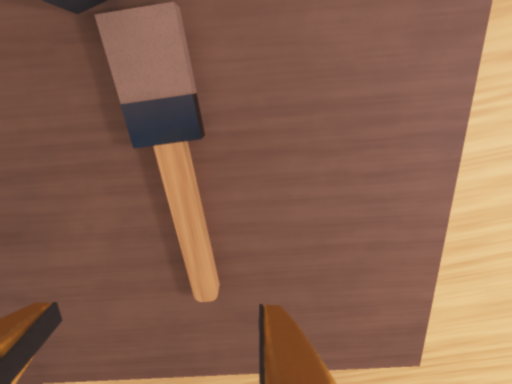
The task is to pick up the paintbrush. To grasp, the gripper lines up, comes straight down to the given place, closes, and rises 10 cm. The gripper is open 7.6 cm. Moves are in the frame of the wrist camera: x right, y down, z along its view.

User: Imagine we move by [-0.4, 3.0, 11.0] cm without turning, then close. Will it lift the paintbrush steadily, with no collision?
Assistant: Yes

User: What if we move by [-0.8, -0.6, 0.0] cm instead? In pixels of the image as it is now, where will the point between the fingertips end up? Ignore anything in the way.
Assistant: [139, 295]

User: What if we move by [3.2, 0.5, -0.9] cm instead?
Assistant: [242, 335]

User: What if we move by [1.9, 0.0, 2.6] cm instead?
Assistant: [219, 288]

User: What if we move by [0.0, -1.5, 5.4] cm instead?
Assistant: [191, 245]

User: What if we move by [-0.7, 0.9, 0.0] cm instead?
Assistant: [142, 334]

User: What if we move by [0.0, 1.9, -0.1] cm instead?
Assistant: [158, 364]
